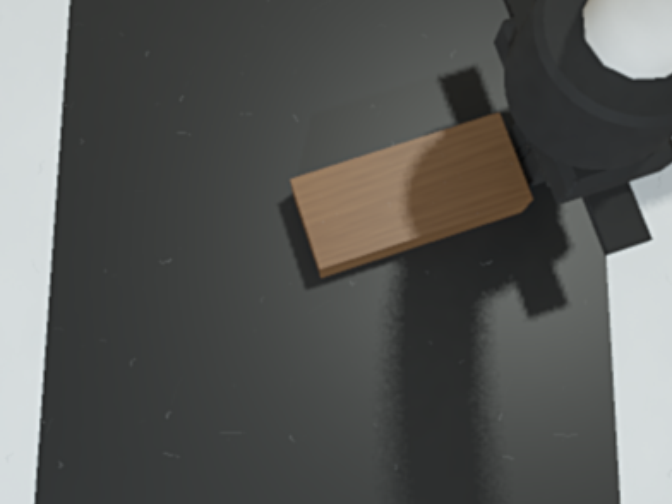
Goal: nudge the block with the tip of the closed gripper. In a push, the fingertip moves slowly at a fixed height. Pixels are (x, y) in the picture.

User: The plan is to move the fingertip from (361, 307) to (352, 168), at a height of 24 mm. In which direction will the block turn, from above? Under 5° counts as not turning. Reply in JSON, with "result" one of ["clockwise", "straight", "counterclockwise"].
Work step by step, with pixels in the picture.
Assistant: In the picture, it goes mostly up.
The center of mass is at (408, 196). Projected to the push's height, it's at (410, 192).
The push's line passes left of the center of mass.
Pushing up, left of the center of mass, turns it clockwise.
Answer: {"result": "clockwise"}
